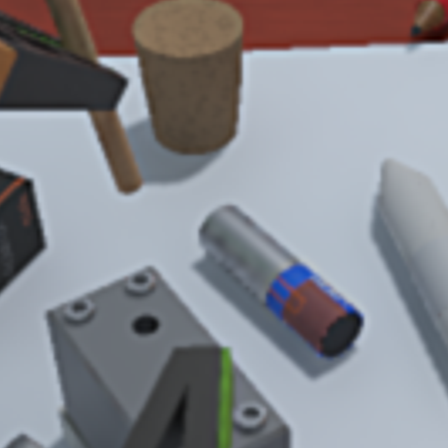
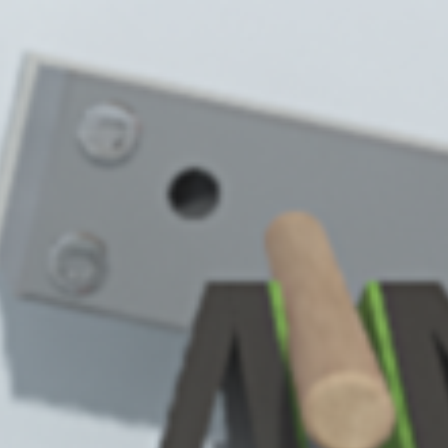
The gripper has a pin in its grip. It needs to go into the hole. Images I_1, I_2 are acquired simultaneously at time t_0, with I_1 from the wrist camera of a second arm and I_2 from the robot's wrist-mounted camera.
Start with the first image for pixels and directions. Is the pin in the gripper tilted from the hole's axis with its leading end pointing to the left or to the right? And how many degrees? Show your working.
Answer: Leading end at (130, 188)
30 mm back along its center line: (78, 45)
If it were straight, that would be at (113, 48)
The difference has a component of 34.4 px to the left
At about 6.12 px/mm, that's 34.4 / 6.12 = 5.6 mm
Its tail end leans asin(5.6 / 30) = 11° that way, so its leading end points to the right
Answer: 11° right
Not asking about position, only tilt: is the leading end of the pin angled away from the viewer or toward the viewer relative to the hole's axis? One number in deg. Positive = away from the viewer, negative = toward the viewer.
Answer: -6
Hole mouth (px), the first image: (145, 325)
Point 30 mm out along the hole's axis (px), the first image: (131, 213)
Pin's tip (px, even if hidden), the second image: (294, 239)
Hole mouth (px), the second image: (194, 194)
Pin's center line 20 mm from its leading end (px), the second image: (314, 304)
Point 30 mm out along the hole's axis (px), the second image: (264, 229)
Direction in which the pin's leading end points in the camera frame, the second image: [0.19, -0.16, 0.97]
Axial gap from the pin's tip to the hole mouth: 36.7 mm
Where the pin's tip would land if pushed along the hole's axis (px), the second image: (202, 194)
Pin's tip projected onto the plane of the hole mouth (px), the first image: (148, 327)
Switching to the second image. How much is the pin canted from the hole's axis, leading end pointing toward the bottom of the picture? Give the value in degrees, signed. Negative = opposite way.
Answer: -5
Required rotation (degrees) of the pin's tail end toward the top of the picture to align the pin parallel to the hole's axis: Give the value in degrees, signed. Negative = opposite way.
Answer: 5
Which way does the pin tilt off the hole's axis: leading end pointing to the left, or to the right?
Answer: Right
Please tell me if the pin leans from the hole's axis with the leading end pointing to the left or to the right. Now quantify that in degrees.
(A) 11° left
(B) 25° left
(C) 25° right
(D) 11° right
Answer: D
